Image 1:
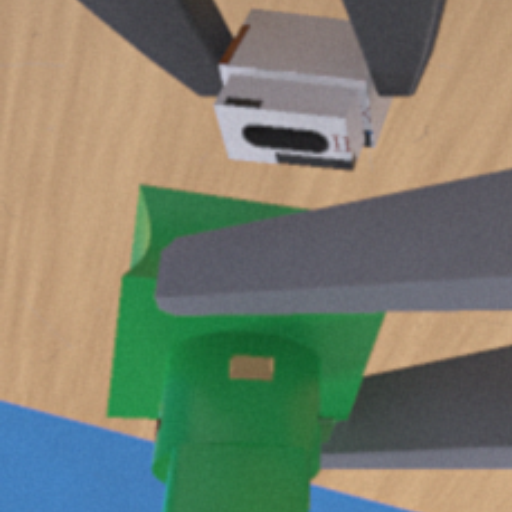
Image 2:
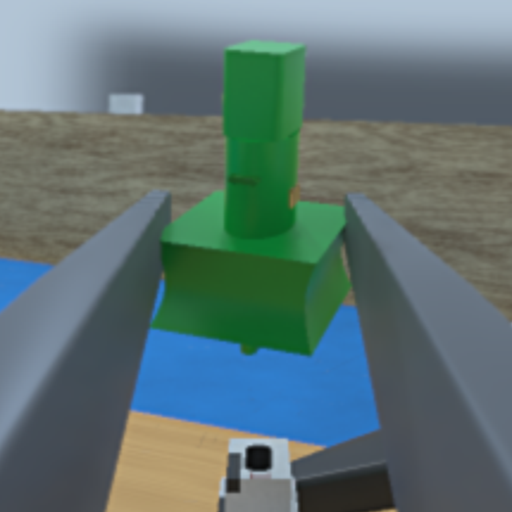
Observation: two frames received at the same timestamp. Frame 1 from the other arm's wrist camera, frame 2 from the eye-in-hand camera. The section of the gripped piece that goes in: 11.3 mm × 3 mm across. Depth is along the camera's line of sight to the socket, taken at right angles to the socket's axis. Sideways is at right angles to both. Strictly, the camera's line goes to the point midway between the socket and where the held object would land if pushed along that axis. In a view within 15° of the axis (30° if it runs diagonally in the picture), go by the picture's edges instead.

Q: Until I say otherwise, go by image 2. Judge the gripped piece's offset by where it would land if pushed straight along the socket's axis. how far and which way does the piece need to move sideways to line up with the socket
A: 0.8 mm right
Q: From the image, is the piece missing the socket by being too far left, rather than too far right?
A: Yes
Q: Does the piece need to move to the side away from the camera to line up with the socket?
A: Yes
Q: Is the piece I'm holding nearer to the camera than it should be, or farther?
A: It's nearer than it should be.
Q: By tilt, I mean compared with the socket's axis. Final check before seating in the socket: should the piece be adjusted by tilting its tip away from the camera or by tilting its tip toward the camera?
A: It should be adjusted by tilting its tip 14° toward the camera.
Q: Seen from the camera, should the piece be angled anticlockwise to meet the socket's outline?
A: Yes
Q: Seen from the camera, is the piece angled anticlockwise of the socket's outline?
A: No
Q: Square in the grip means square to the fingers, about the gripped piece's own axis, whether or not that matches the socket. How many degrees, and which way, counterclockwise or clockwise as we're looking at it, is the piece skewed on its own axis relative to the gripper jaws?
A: 18 degrees clockwise
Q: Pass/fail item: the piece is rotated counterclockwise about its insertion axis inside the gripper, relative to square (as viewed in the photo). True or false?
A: False
